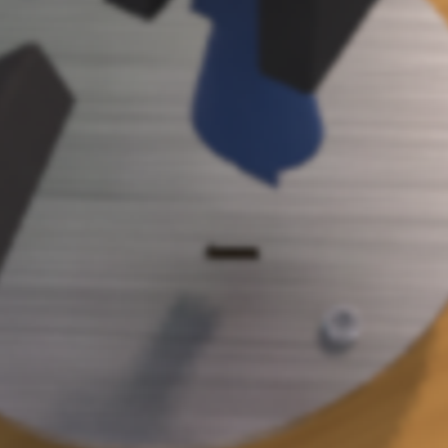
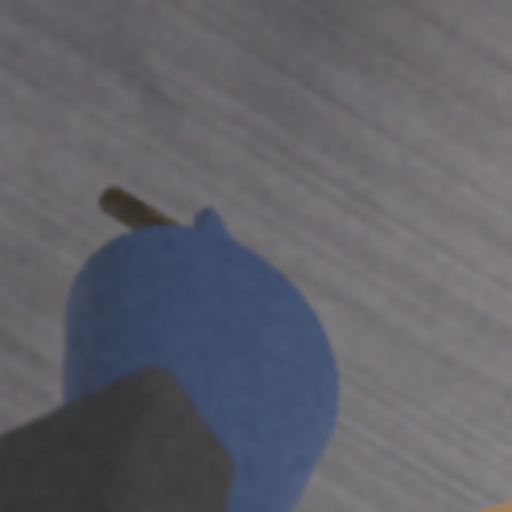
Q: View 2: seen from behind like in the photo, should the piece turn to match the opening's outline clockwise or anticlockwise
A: anticlockwise
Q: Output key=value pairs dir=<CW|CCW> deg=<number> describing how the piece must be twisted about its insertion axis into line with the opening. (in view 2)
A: dir=CCW deg=29
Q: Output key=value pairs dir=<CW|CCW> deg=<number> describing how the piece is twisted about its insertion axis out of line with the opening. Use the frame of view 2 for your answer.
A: dir=CW deg=29
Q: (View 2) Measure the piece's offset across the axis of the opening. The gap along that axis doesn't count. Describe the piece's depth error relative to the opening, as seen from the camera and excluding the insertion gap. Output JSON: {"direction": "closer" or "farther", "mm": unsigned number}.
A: {"direction": "closer", "mm": 4.9}
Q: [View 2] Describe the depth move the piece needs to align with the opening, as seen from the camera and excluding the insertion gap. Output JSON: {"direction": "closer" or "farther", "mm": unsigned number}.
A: {"direction": "farther", "mm": 4.9}
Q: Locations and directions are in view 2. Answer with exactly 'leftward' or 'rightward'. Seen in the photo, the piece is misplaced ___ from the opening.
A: rightward
